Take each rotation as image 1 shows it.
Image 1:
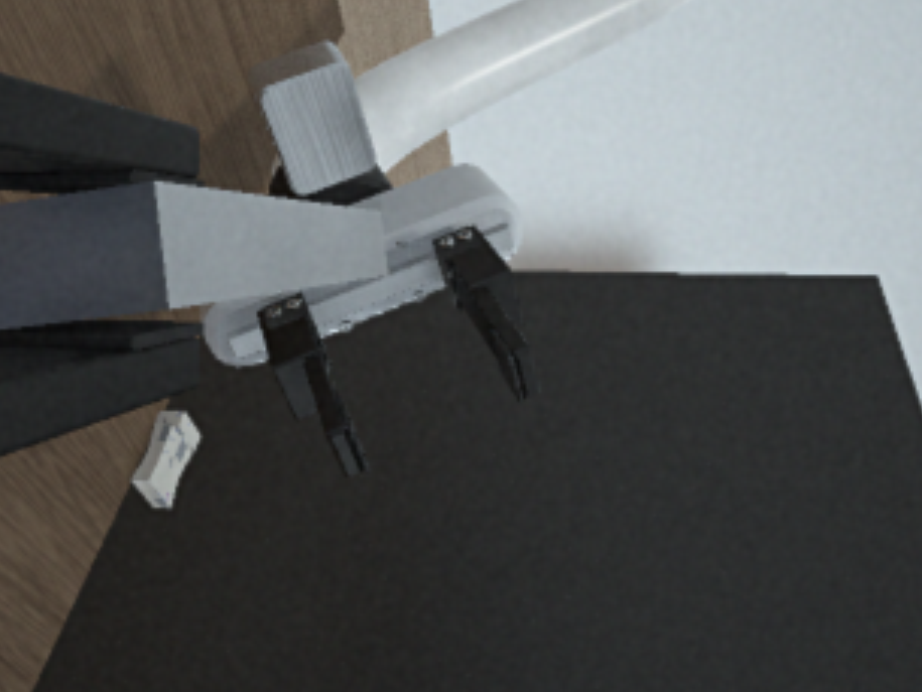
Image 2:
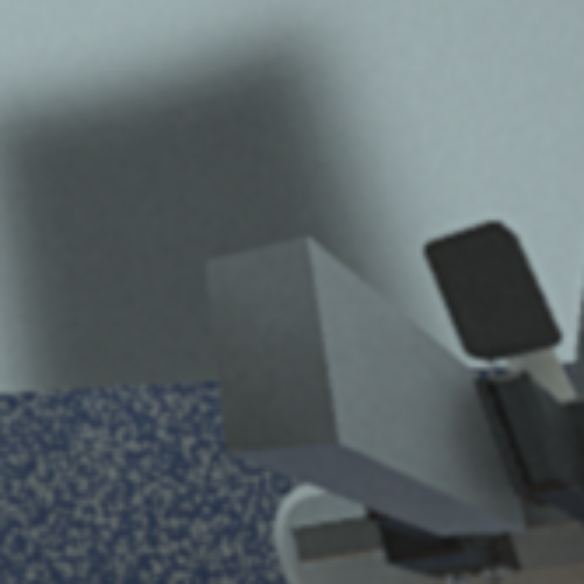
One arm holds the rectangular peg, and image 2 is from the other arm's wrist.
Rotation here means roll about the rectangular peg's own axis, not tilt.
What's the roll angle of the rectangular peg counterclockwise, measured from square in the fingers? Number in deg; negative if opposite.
7
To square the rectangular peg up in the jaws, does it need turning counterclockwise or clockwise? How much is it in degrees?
Clockwise, 7°
